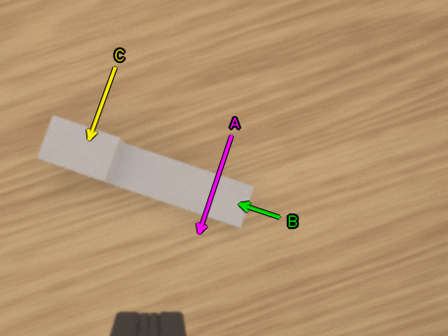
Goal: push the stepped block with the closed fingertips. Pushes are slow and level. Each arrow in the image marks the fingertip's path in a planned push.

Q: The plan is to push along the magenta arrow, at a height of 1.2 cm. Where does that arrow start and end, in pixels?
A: From (231, 136) to (199, 232)

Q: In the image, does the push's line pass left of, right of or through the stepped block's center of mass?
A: Right of it

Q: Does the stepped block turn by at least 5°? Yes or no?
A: Yes
